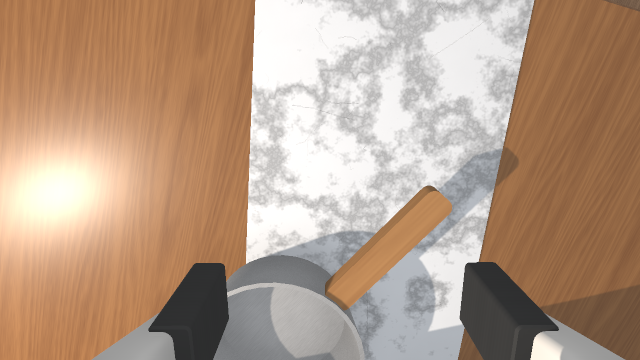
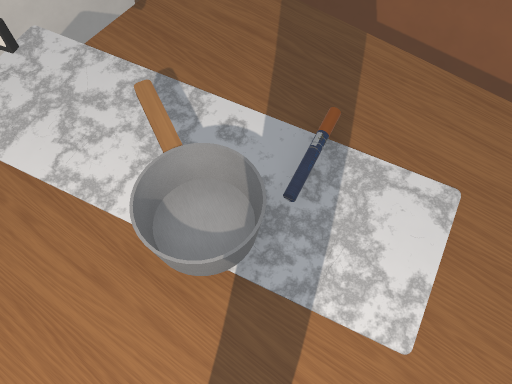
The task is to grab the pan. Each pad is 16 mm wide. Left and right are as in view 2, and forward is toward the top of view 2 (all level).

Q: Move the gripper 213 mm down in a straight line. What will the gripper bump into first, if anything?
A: The table
